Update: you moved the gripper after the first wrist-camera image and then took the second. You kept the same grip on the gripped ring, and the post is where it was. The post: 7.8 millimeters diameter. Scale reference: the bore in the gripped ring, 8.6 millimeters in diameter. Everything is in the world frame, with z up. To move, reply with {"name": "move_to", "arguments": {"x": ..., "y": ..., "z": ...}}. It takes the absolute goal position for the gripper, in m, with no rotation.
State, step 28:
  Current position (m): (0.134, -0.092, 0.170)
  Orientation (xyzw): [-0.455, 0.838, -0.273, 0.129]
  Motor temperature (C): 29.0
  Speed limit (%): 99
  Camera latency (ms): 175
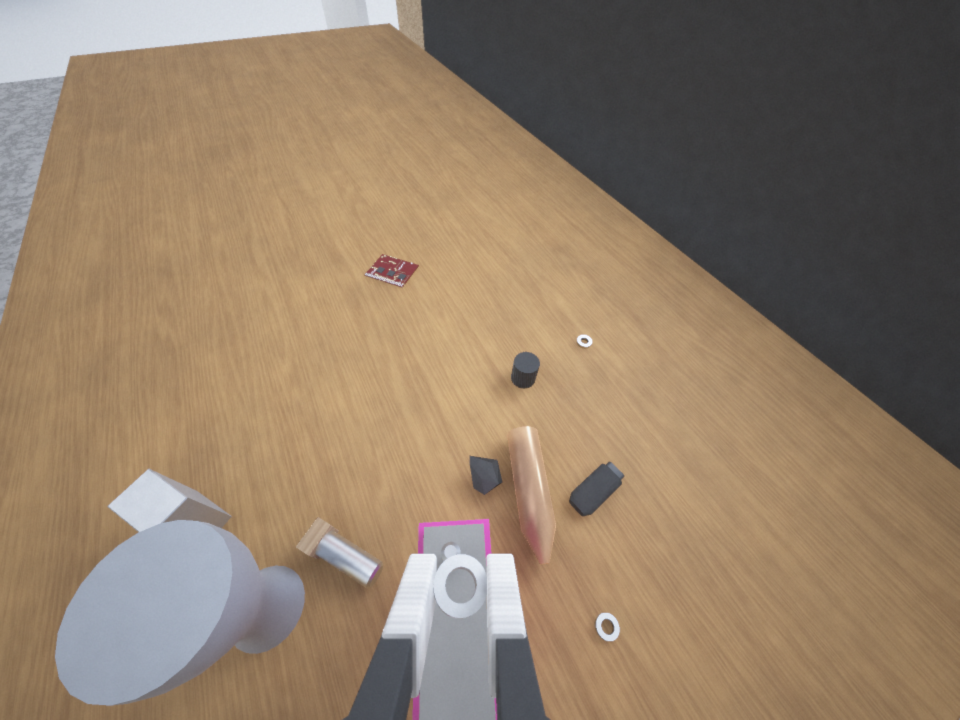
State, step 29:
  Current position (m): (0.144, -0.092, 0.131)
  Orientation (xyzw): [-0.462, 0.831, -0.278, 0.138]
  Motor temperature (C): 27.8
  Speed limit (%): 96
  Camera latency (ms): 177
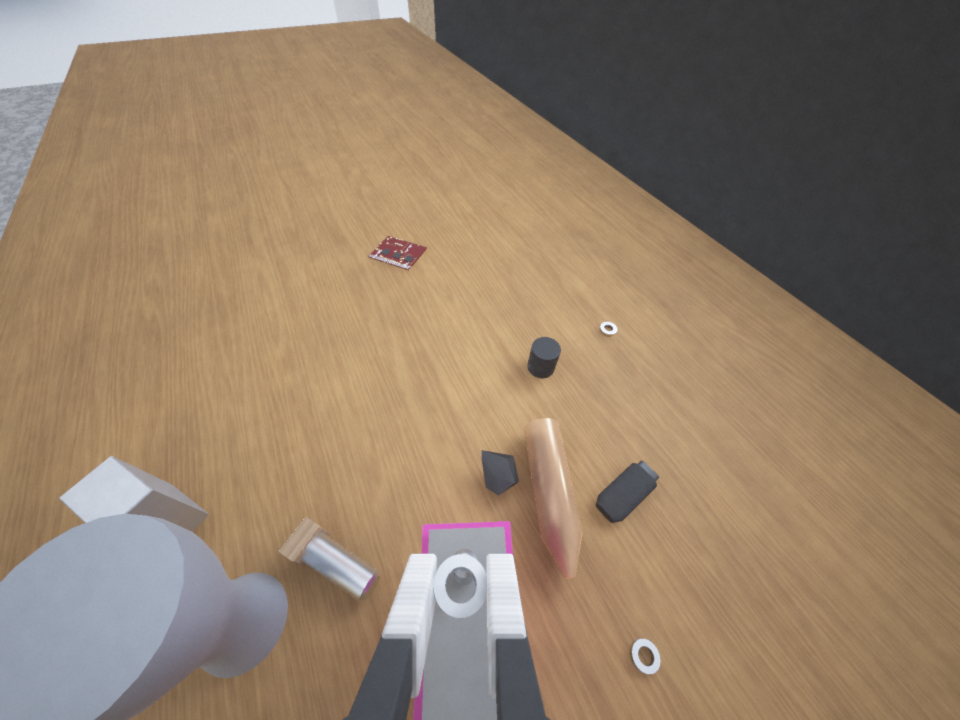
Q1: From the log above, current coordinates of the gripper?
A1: (0.144, -0.092, 0.131)
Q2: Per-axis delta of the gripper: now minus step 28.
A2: (0.010, 0.000, -0.039)
